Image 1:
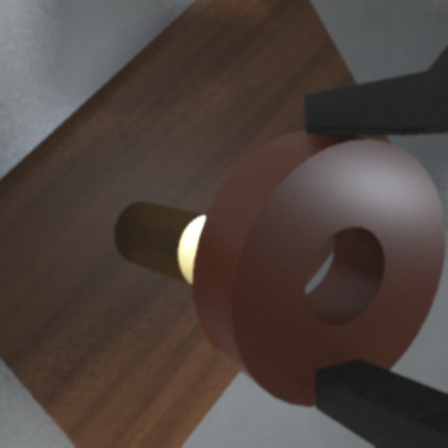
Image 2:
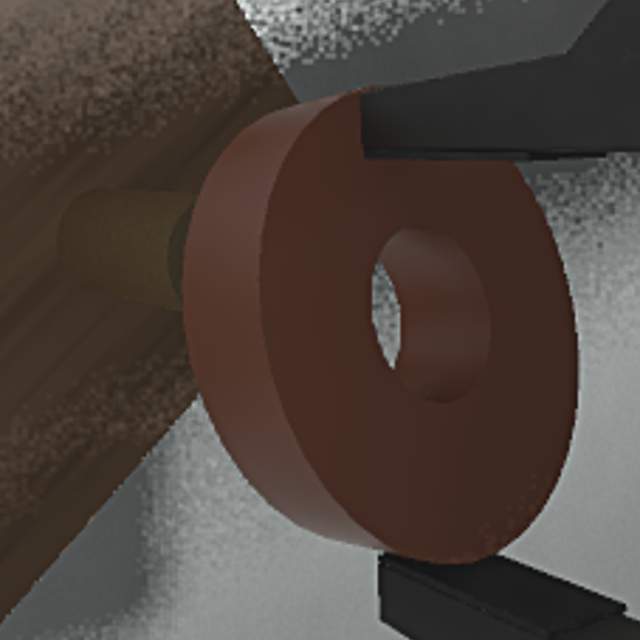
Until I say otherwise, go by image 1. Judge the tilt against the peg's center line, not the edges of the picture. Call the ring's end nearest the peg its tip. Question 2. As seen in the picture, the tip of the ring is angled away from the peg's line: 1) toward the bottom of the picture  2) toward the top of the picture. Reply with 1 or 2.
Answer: 2
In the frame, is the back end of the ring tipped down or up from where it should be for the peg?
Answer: down
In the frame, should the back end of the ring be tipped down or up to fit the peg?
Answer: up
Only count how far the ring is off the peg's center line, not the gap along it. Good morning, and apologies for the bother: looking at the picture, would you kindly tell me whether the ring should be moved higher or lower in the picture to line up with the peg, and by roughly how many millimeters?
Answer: Lower, by 3.7 mm
